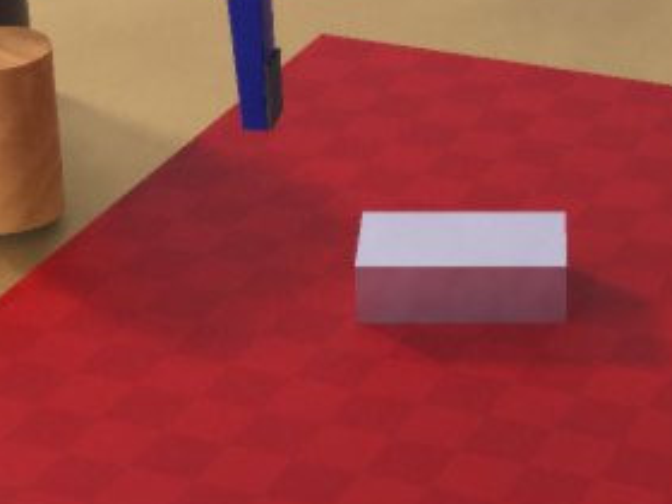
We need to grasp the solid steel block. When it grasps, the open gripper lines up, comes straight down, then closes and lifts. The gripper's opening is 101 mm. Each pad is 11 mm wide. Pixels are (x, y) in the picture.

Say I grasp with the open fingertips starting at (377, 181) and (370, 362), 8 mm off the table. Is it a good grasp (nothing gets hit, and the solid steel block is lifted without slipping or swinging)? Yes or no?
Yes
